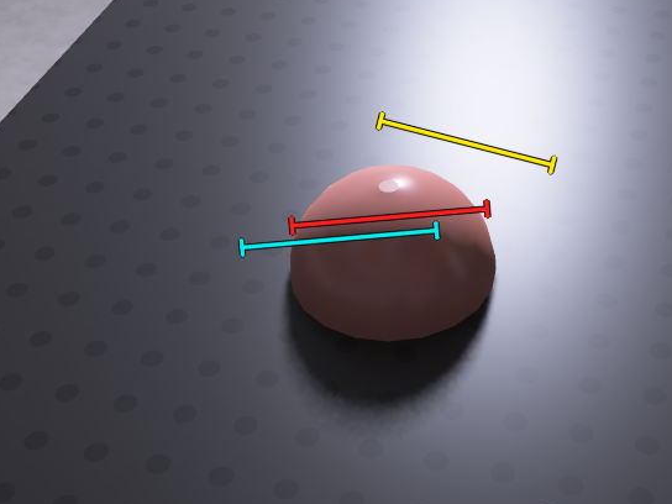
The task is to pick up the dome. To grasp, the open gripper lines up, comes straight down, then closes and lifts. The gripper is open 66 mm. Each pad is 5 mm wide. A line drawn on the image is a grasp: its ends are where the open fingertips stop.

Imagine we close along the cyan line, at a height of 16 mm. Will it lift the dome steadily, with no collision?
No.
